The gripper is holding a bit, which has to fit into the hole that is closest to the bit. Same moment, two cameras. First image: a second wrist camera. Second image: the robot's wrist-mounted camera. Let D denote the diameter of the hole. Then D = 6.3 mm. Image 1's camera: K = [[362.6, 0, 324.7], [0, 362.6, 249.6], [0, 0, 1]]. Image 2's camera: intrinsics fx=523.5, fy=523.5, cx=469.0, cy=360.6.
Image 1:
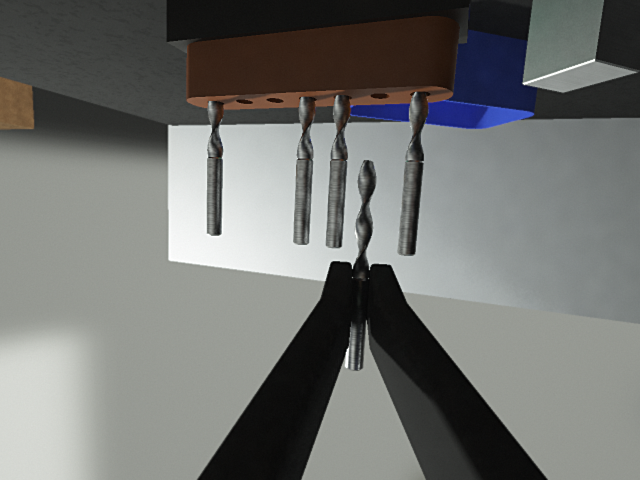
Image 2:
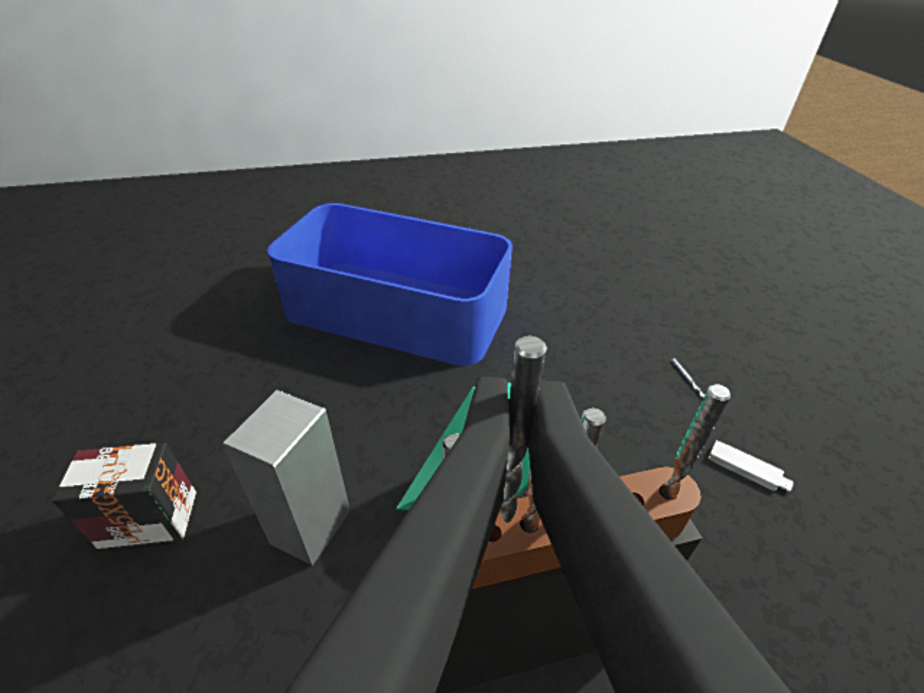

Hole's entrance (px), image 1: (380, 96)
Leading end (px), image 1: (368, 161)
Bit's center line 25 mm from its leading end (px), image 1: (363, 239)
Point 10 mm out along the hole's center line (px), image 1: (377, 127)
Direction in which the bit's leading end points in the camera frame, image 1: [0.06, -0.99, -0.08]
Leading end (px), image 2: (504, 513)
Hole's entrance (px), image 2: (492, 532)
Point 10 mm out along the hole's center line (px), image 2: (493, 516)
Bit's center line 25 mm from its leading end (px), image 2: (512, 466)
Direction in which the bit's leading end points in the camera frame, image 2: [-0.02, 0.69, 0.72]
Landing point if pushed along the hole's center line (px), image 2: (500, 549)
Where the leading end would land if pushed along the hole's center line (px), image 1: (373, 90)
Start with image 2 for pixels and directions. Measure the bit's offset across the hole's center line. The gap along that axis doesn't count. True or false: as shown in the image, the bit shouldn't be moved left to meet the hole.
False
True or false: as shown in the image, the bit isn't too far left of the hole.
True
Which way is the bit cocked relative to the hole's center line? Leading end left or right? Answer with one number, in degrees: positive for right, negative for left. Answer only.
-0.4
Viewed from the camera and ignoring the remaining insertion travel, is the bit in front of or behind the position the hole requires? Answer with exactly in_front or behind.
in_front
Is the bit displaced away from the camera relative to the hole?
No
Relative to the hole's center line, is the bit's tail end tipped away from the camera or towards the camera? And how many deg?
3.1° towards
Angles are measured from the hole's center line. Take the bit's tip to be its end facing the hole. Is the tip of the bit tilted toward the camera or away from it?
away
